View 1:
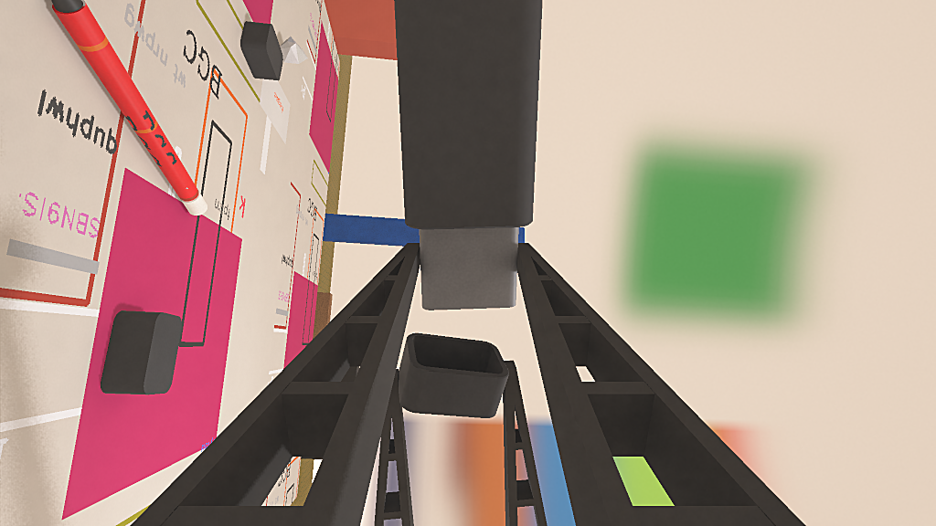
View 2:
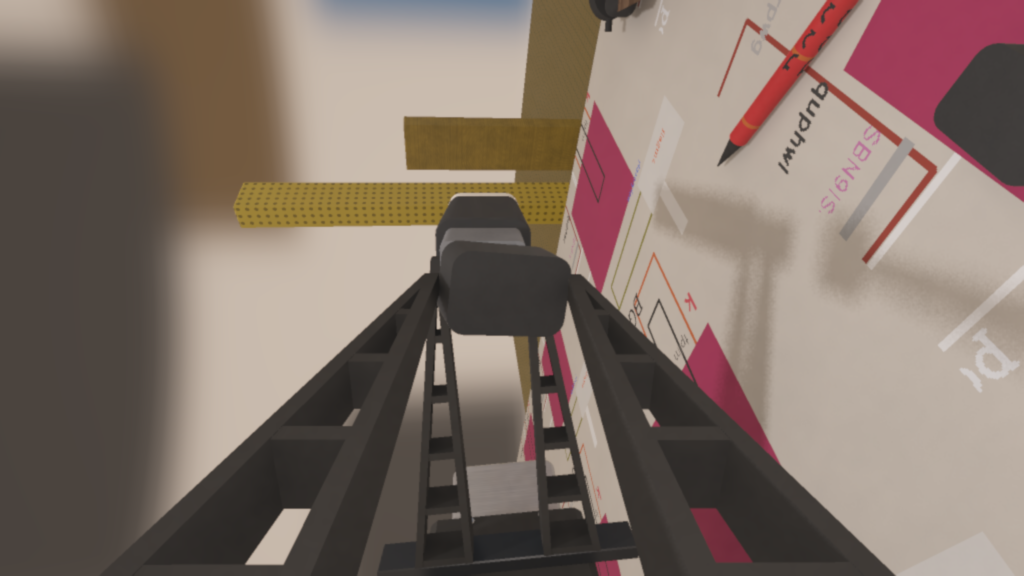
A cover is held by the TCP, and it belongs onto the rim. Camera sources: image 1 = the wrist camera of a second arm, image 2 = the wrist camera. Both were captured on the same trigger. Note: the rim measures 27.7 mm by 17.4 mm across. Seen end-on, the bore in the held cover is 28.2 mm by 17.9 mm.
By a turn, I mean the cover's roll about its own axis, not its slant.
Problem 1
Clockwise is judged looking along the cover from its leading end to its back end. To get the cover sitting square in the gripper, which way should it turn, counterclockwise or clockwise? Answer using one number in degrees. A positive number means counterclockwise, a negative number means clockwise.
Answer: -7.1
